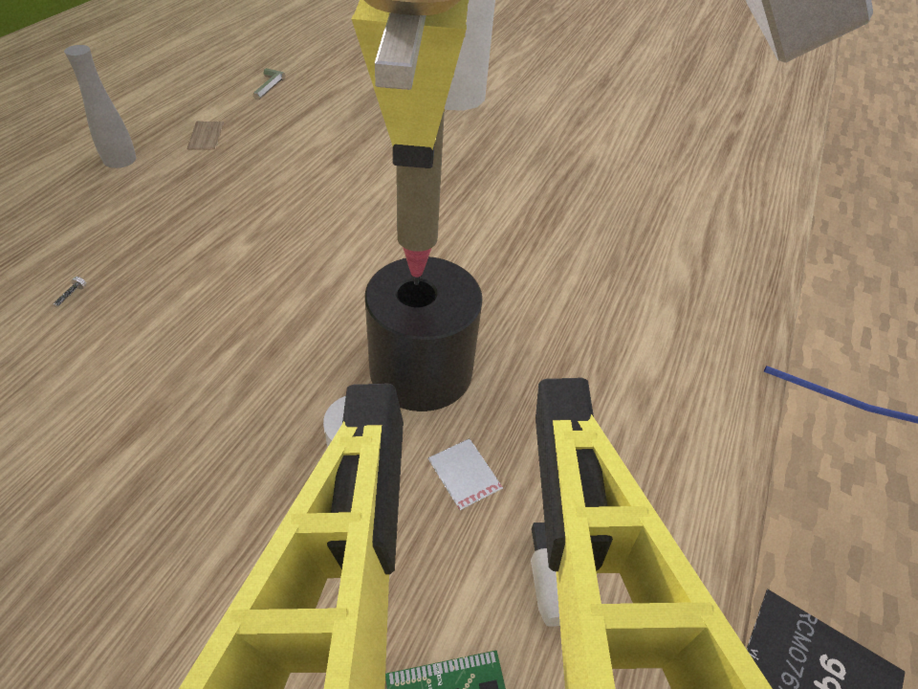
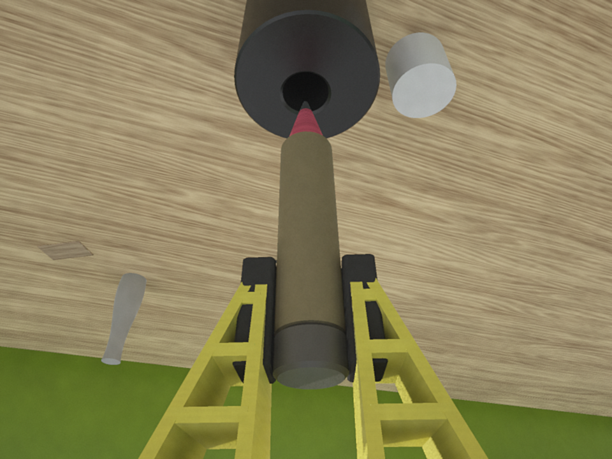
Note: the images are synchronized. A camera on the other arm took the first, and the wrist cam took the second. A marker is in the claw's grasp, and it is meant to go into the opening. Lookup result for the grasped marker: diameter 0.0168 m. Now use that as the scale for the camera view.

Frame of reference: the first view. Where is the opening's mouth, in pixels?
(416, 292)
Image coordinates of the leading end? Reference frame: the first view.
(416, 283)
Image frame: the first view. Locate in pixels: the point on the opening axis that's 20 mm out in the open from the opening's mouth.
(417, 258)
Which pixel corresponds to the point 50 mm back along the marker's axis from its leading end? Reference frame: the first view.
(418, 190)
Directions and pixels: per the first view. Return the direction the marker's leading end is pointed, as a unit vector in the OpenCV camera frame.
[-0.07, 0.65, 0.76]
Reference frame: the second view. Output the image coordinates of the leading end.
(305, 103)
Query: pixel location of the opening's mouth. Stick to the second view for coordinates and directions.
(305, 94)
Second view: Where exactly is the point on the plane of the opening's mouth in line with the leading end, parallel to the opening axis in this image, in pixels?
(305, 94)
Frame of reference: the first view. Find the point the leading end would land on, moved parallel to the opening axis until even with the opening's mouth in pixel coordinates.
(416, 292)
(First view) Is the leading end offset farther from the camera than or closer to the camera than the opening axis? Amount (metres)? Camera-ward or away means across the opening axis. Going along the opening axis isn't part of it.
farther, 0.0001 m
